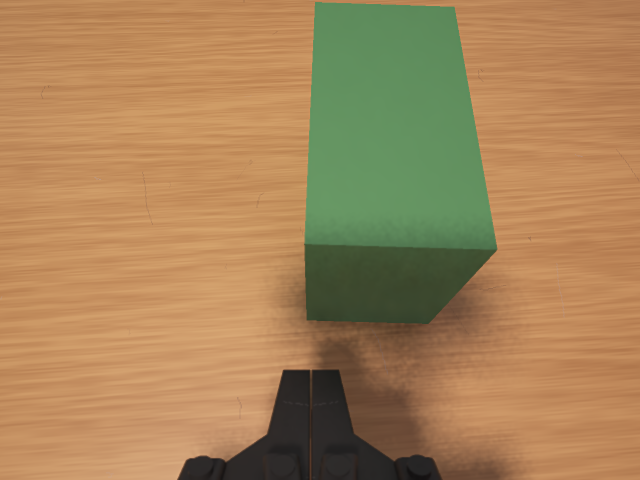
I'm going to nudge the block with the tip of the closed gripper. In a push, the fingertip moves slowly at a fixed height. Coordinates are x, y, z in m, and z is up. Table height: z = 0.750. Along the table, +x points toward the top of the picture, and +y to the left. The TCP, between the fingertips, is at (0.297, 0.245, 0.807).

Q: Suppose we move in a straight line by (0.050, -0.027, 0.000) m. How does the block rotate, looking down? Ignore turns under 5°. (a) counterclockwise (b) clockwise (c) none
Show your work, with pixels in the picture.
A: The push goes from (311, 384) to (400, 216).
In the picture, it goes mostly up.
The center of mass is at (375, 174). Projected to the push's height, it's at (383, 138).
The push's line passes right of the center of mass.
Pushing up, right of the center of mass, turns it counterclockwise.
Answer: a

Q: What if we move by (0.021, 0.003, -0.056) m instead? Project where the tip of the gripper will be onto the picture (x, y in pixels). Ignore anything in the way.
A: (304, 349)

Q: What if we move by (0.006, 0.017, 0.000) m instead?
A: (246, 359)

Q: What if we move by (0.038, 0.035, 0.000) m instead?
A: (193, 250)

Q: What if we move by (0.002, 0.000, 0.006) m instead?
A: (310, 371)

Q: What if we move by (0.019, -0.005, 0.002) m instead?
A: (328, 310)

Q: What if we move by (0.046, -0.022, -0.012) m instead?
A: (379, 244)
